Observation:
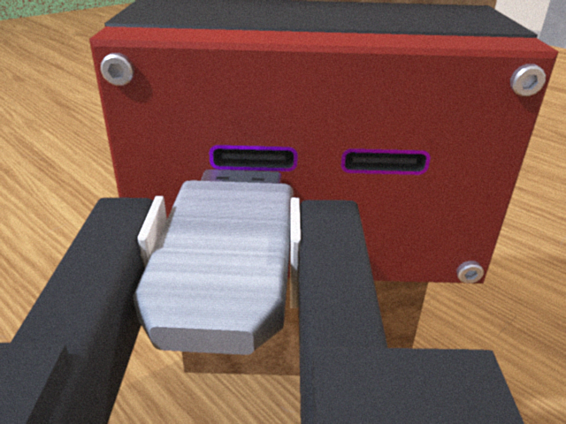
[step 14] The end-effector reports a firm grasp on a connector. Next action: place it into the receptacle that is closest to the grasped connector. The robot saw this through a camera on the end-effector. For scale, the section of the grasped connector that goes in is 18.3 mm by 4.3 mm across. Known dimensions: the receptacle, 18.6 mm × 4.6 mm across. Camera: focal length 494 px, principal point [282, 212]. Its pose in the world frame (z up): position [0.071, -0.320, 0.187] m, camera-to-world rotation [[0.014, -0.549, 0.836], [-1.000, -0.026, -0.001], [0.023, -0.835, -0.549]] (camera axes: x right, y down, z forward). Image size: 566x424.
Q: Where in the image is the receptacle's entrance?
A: [253, 158]

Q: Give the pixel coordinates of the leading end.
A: [242, 178]

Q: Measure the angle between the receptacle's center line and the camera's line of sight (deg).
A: 27

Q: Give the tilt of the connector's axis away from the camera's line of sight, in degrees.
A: 31

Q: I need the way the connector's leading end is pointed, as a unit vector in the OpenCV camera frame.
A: [0.06, -0.56, 0.83]

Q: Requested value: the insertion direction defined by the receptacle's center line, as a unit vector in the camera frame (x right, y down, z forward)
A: [0.01, -0.55, 0.84]

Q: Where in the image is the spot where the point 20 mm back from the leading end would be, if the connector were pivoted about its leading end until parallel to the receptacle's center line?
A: [234, 227]

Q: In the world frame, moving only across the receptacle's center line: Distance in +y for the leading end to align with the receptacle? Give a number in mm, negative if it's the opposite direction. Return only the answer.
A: -2.5

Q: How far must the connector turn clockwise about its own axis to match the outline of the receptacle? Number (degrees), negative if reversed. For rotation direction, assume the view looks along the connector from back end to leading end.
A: 1

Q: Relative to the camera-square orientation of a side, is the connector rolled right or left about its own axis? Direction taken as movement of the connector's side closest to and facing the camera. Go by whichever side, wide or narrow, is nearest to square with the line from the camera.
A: left

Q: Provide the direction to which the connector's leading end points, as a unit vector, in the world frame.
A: [1.00, -0.05, 0.01]

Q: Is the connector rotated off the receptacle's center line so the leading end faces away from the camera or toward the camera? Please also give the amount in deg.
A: 1 degree toward

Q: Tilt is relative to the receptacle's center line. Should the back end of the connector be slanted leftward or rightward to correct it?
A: It should be slanted rightward.

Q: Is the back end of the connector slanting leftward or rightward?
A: It slants leftward.

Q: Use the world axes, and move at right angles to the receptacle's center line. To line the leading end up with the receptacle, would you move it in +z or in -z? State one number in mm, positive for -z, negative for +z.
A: -5.0

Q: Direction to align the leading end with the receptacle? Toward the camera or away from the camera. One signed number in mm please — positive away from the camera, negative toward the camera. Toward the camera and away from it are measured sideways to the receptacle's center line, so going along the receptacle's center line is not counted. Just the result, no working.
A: -5.3

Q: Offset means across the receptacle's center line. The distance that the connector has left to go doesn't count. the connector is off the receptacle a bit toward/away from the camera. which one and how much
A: away, 5.3 mm
